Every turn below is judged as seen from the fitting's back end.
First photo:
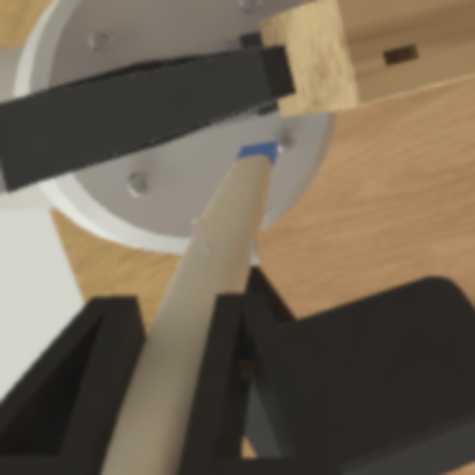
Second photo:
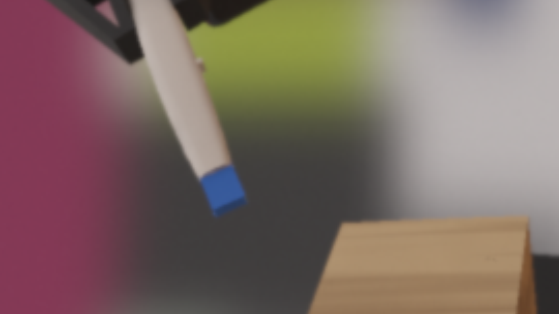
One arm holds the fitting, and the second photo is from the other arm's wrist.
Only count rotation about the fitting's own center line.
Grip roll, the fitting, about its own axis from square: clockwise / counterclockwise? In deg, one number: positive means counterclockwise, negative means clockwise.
+9
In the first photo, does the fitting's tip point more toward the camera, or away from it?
Away
